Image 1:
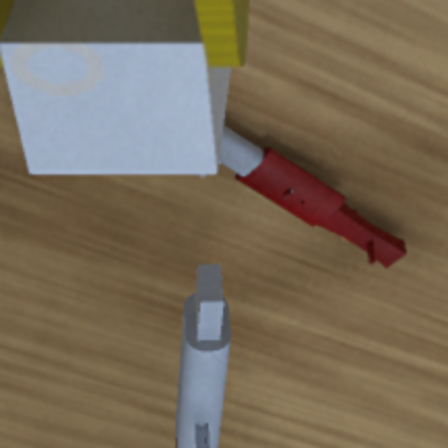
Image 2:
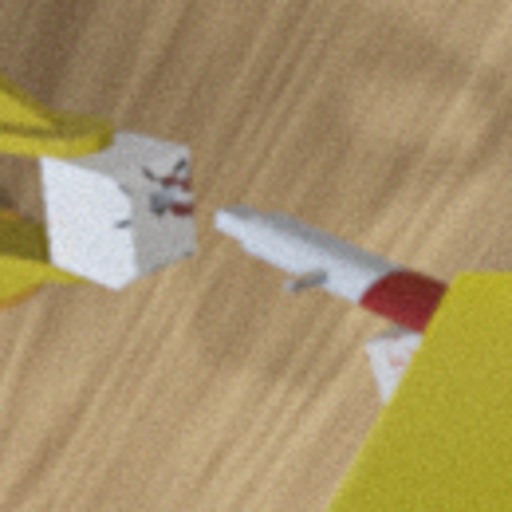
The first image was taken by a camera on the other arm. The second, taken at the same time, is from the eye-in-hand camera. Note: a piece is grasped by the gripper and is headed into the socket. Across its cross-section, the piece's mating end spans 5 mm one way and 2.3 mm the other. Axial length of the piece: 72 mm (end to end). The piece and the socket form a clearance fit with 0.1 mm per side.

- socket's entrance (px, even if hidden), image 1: [173, 126]
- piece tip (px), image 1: [210, 282]
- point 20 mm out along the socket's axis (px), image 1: [192, 272]
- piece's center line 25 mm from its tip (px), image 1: [196, 432]
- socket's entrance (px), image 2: [164, 198]
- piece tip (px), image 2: [229, 215]
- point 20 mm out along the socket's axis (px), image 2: [272, 230]
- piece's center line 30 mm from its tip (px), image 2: [425, 304]
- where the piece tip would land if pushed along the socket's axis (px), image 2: [139, 188]
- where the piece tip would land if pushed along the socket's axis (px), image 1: [196, 157]
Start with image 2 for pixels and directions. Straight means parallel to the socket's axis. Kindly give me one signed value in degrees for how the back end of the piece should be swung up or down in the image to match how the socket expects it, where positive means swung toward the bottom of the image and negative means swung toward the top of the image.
-7.3°
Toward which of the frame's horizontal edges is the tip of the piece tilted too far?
Toward the top edge
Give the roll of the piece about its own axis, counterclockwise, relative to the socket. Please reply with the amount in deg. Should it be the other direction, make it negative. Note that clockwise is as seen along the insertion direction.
-8.7
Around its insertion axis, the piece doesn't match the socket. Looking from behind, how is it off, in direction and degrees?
Clockwise by 8.7°
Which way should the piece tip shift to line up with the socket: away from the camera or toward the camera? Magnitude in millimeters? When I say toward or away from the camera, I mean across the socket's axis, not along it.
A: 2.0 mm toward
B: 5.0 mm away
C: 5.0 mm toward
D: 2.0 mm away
B
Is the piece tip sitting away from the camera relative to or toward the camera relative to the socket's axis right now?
toward
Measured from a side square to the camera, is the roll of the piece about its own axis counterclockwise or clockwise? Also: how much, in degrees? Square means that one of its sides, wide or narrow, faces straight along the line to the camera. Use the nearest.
Unclear from this view: somewhere between 6.0° clockwise and 31.0° counterclockwise. I'd look again from closer, or from another side.
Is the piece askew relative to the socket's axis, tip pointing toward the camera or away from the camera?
toward
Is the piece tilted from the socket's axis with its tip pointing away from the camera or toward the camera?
toward
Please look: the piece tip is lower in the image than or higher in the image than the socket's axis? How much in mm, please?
higher, 0.3 mm
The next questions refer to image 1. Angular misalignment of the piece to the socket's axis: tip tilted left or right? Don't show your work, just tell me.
right
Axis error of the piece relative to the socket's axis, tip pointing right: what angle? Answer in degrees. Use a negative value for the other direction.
7.9
